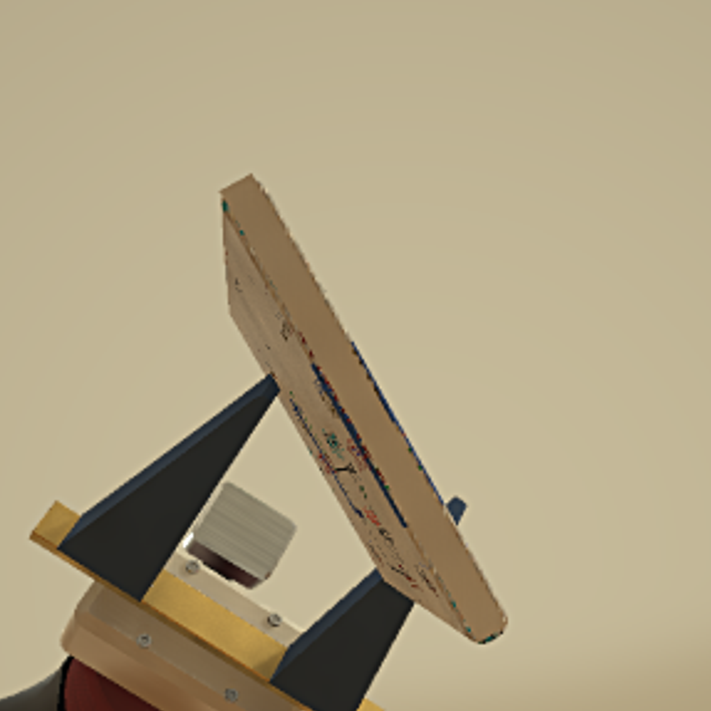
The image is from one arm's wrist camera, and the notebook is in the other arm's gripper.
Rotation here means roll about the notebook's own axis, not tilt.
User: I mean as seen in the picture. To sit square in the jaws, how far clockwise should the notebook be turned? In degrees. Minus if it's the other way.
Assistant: -26
